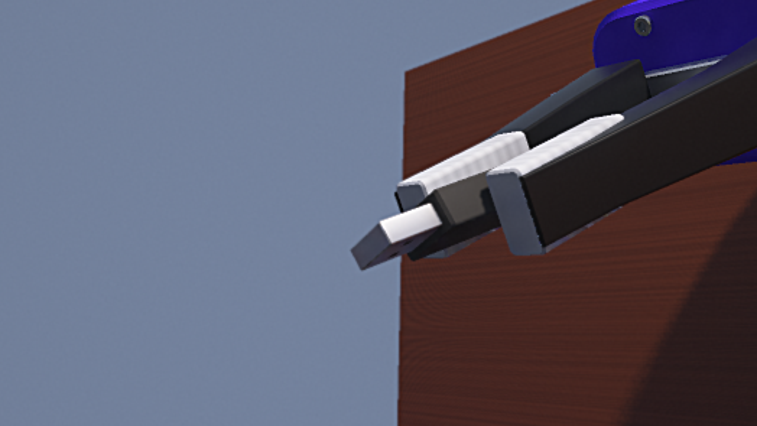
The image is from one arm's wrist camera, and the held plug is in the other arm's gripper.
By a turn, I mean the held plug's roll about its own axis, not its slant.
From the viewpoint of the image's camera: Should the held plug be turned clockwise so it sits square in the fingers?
yes
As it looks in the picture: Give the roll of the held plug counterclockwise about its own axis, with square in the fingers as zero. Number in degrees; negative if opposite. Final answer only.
23
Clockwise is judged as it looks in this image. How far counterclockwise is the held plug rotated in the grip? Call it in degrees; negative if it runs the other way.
23
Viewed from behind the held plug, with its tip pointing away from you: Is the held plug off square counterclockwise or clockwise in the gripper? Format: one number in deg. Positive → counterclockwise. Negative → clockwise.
-23
